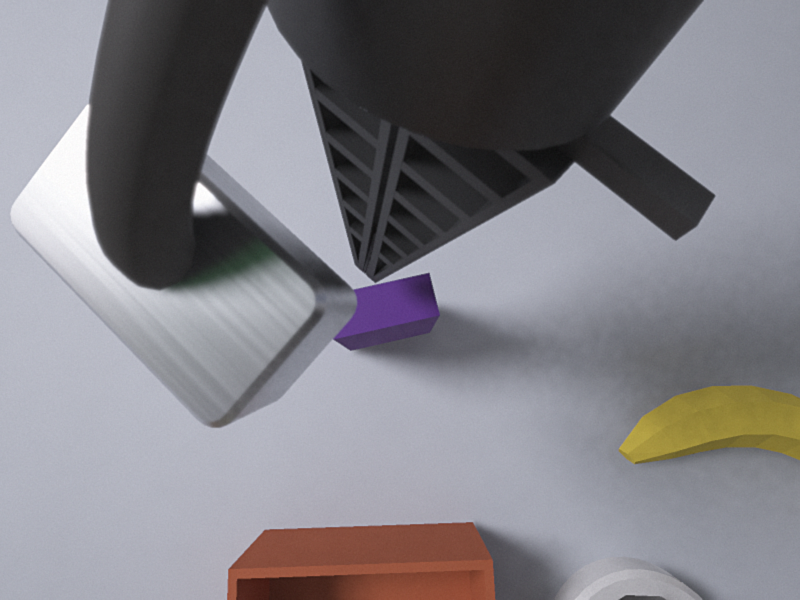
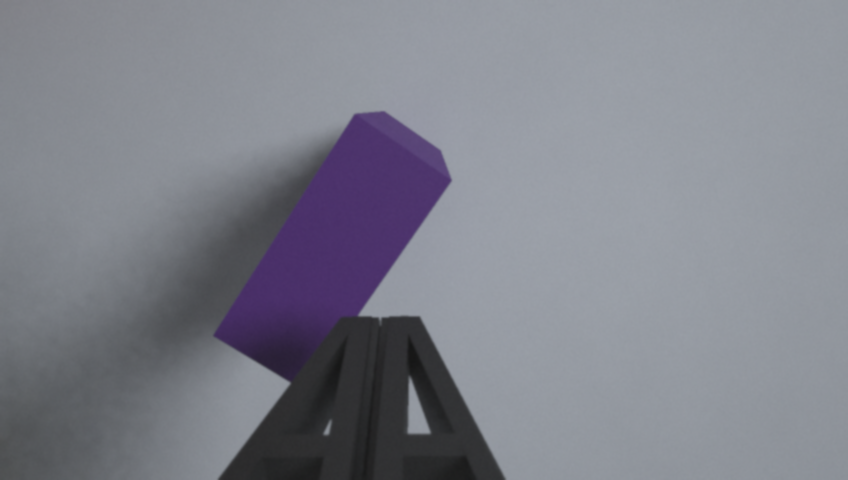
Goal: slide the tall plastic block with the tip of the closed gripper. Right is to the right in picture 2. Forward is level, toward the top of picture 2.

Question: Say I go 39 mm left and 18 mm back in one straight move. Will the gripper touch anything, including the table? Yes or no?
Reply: No
